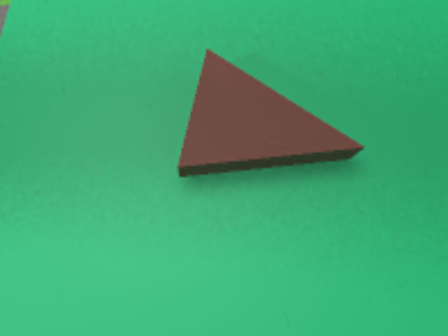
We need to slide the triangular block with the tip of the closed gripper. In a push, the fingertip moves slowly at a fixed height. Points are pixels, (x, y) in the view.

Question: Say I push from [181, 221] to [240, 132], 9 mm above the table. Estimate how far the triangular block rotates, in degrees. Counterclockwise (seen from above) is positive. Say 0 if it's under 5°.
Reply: -15
